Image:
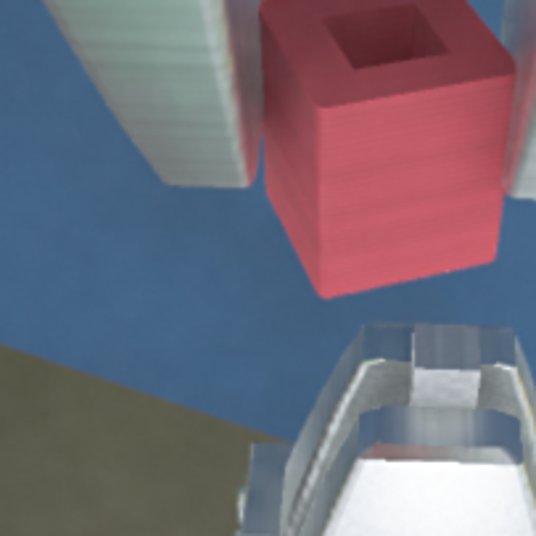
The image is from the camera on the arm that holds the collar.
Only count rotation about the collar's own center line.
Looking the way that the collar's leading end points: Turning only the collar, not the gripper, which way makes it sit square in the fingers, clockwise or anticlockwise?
clockwise
